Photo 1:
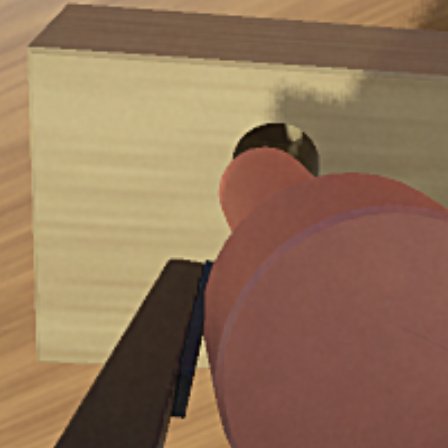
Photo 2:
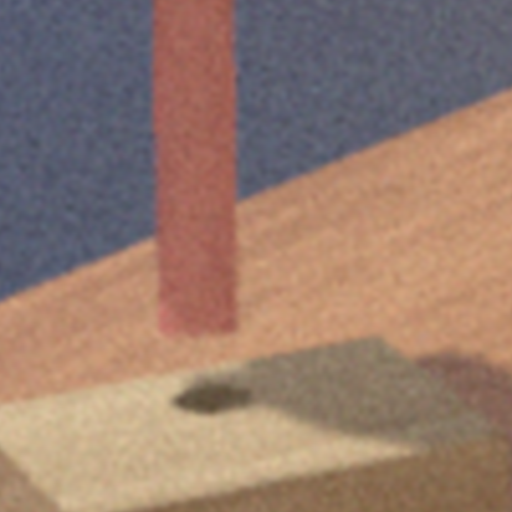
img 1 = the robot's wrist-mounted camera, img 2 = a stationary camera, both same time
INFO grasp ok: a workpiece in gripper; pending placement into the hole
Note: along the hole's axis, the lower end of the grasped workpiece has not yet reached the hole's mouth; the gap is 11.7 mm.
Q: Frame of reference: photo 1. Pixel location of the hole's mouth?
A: (275, 164)
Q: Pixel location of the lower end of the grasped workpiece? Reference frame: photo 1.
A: (264, 192)
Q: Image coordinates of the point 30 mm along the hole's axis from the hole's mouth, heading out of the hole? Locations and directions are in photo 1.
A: (271, 248)
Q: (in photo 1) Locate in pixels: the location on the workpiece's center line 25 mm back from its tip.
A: (288, 227)
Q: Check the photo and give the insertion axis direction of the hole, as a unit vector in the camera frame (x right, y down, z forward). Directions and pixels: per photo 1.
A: [-0.08, -0.37, 0.93]
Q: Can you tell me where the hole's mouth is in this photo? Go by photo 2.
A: (211, 399)
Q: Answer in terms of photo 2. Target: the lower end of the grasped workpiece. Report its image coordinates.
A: (198, 332)
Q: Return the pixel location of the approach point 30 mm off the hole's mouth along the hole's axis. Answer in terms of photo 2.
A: (199, 222)
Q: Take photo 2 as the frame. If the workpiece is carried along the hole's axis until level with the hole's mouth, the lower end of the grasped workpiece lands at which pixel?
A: (203, 400)
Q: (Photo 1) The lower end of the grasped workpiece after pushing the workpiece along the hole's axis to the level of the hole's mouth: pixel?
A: (266, 163)
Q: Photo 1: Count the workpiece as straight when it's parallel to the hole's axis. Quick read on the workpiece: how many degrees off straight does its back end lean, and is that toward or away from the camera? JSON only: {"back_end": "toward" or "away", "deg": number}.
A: {"back_end": "toward", "deg": 13}
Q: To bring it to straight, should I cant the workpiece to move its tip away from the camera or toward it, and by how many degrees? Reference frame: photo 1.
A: Tip toward the camera, 13°
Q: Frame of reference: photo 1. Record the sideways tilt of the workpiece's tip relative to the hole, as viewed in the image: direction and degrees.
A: Left, 7°
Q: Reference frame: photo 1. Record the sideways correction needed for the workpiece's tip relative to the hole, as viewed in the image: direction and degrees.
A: Right, 7°
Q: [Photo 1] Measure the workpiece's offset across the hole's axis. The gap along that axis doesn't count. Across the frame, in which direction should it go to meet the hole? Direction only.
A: right
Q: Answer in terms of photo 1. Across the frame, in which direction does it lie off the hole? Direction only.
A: left
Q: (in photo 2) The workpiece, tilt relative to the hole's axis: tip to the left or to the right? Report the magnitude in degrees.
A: Left, 3°
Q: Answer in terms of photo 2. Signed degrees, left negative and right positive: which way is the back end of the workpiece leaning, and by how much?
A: +3°
